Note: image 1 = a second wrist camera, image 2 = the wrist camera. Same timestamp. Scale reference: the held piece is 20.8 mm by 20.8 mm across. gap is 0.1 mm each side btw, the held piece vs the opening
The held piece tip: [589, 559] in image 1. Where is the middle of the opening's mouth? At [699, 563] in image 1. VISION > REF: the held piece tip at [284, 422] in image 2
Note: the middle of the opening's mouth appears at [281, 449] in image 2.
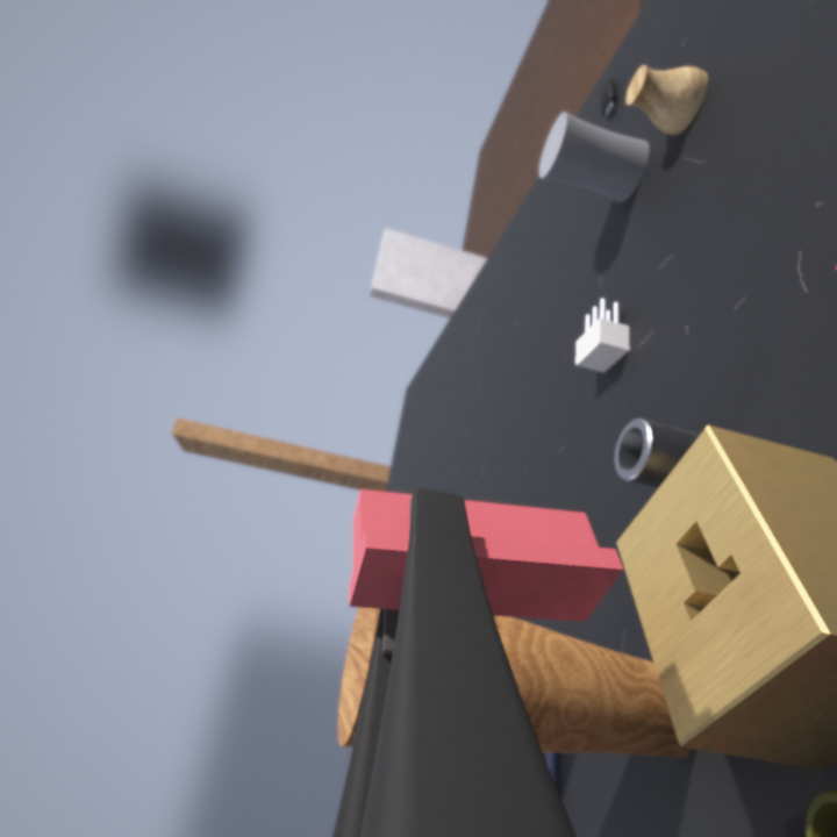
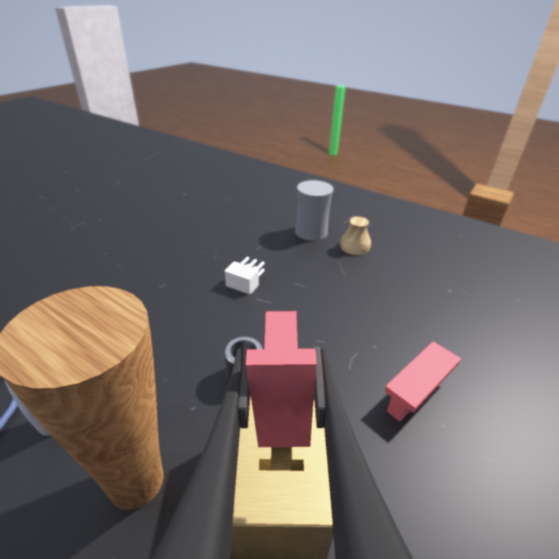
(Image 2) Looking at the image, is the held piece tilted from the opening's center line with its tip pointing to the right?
Yes
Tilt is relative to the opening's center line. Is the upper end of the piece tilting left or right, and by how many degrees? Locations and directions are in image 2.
Left, 3 degrees
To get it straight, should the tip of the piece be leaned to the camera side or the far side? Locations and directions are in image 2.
Lean it 6° to the camera side.
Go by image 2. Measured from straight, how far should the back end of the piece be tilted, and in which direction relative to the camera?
6°, away from the camera
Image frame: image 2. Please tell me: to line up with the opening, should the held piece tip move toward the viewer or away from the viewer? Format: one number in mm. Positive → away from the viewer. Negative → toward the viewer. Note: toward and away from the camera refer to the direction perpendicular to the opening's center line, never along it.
6.6
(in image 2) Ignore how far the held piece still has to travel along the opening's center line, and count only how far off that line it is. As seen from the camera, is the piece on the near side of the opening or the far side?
near
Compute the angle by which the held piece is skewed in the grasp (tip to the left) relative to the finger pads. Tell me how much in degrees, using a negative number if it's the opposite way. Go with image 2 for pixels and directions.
-1
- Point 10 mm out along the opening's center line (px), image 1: [665, 556]
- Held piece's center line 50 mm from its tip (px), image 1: [387, 541]
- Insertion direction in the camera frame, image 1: [0.96, 0.23, 0.16]
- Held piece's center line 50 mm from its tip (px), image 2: [281, 349]
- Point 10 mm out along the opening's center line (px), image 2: [282, 437]
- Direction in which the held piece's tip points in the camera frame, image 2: [0.03, 0.73, 0.69]
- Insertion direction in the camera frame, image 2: [-0.03, 0.79, 0.61]
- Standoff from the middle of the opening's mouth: 32.9 mm
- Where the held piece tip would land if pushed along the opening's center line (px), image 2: [281, 462]
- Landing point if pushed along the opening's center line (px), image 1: [709, 585]
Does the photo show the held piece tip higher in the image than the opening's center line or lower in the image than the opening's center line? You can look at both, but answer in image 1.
Lower
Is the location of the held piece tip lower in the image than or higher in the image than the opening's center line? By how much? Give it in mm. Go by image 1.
Lower, 4.8 mm
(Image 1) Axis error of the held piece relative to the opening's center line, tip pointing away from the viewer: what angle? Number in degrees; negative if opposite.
2
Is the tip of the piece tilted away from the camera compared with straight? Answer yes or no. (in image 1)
yes
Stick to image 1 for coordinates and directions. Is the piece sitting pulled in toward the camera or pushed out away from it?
Pulled in toward the camera, 4.6 mm.
